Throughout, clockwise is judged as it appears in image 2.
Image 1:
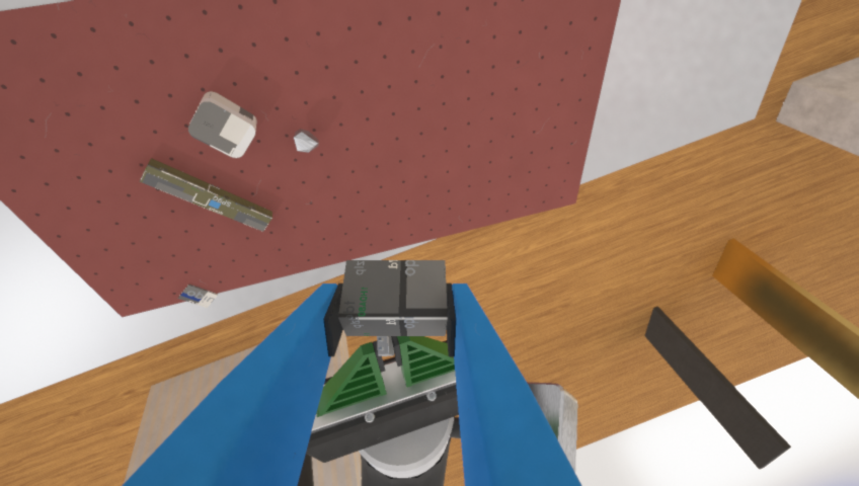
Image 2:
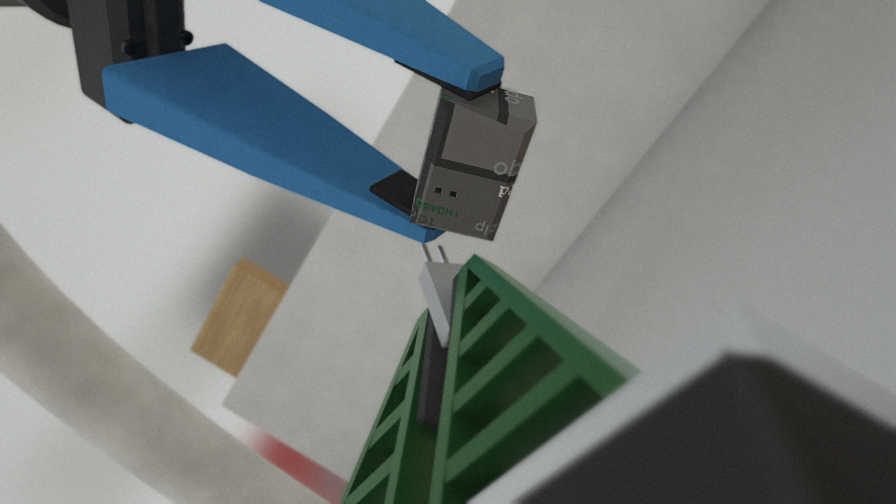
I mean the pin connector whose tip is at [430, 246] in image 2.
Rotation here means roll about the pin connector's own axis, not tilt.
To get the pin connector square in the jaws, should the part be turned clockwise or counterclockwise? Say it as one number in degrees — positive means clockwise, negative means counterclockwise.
13
